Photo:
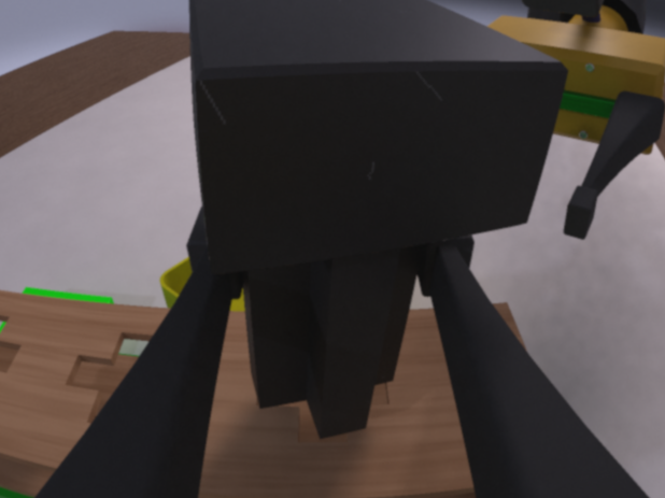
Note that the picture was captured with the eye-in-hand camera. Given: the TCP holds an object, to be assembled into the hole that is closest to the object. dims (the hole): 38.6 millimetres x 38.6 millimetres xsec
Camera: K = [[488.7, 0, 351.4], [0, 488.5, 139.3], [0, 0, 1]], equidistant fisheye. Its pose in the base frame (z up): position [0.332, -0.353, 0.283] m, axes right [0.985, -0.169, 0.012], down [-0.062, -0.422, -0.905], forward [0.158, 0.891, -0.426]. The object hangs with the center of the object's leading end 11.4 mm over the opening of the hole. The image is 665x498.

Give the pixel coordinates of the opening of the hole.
(322, 388)
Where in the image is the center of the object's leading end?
(322, 378)
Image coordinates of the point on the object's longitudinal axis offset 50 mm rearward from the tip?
(331, 239)
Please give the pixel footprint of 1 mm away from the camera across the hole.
2.6
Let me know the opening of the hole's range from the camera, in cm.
15.2 cm
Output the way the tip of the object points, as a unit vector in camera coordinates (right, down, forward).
[-0.08, 0.90, 0.44]
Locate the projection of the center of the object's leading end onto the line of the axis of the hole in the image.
(321, 365)
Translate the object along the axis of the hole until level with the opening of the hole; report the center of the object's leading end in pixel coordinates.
(323, 401)
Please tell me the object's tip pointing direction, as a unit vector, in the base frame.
[-0.06, 0.03, -1.00]
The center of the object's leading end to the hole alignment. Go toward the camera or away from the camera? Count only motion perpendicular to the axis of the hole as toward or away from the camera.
away
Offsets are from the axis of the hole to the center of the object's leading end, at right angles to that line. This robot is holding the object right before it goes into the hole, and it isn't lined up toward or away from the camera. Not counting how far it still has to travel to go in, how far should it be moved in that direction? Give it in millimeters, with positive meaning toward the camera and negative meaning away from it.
-4.9 mm
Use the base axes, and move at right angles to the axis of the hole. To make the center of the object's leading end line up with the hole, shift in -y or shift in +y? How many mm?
+y, 4.9 mm
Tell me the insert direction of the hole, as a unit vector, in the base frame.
[0.00, 0.00, -1.00]
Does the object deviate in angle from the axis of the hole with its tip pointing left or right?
left
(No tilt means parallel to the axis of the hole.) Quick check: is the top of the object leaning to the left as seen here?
No.
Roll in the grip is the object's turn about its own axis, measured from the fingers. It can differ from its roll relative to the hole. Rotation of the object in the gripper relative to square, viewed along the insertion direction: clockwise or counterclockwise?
Counterclockwise
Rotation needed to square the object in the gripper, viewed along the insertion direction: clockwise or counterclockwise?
Clockwise
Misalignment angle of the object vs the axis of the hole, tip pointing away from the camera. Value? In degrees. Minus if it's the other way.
1
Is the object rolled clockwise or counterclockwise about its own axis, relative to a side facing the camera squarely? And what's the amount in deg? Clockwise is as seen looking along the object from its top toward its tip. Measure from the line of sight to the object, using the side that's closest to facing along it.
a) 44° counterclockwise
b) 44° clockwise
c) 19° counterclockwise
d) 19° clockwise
c
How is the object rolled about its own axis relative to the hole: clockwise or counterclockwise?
counterclockwise
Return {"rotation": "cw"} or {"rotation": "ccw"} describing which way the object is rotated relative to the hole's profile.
{"rotation": "ccw"}
